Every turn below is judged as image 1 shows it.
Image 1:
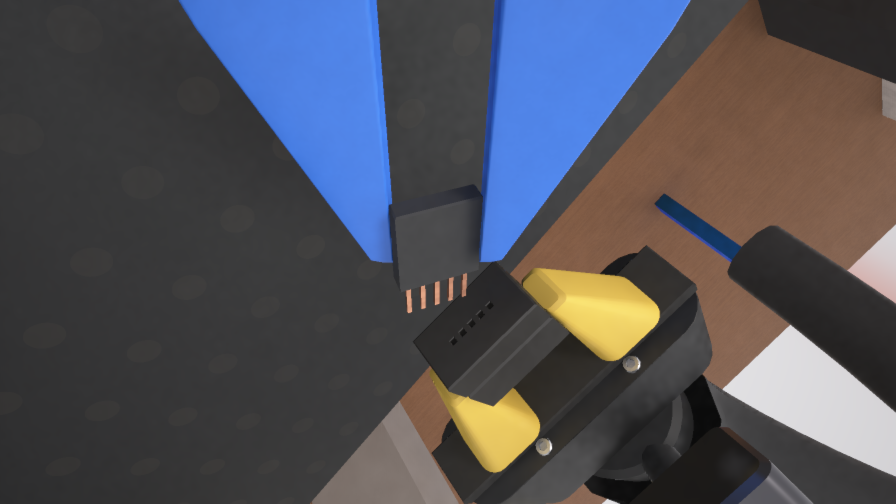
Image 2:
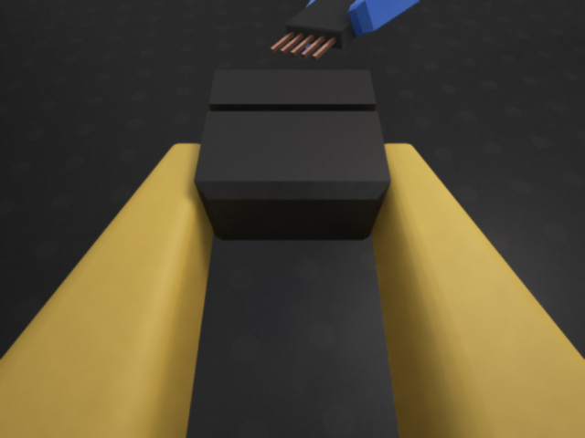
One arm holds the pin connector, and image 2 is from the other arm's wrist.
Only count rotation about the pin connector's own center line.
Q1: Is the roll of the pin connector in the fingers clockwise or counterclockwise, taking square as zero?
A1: counterclockwise

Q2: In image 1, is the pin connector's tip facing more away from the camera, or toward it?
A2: away

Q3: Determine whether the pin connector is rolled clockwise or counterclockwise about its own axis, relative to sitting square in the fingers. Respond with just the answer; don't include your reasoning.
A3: counterclockwise
